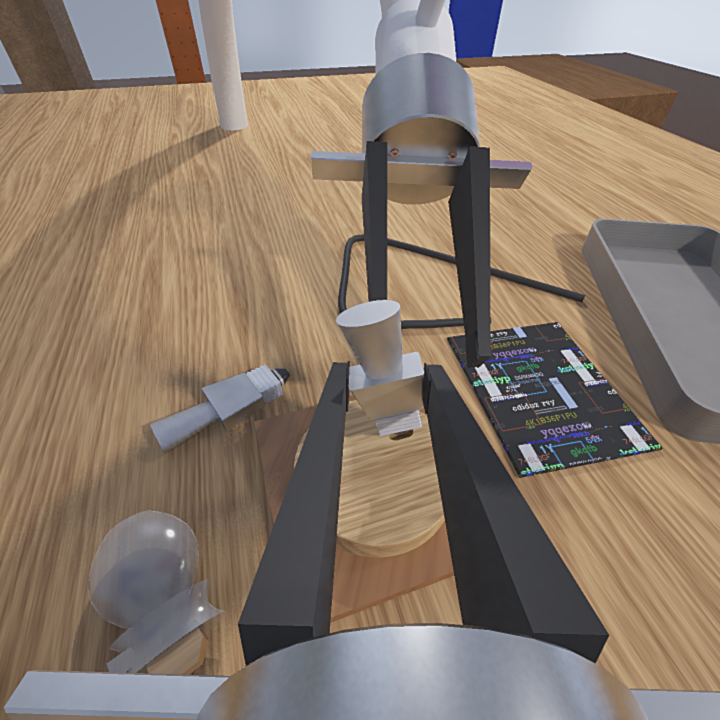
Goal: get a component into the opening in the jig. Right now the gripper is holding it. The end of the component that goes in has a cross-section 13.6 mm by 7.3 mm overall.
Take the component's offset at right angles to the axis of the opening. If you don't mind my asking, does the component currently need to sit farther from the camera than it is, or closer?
farther
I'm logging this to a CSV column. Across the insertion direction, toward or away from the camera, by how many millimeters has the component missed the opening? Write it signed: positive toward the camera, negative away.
5
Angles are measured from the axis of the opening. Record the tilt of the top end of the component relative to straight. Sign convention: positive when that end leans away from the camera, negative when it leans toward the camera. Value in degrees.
-8°
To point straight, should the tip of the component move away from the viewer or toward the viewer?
toward
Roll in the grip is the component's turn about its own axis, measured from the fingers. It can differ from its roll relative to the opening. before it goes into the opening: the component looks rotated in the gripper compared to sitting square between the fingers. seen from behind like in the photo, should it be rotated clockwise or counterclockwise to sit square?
clockwise
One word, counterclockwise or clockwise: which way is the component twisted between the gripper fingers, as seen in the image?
counterclockwise
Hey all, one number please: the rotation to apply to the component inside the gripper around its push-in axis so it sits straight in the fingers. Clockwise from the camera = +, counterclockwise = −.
8°
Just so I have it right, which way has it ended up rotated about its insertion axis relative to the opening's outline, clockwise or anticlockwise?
Clockwise
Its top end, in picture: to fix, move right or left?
right
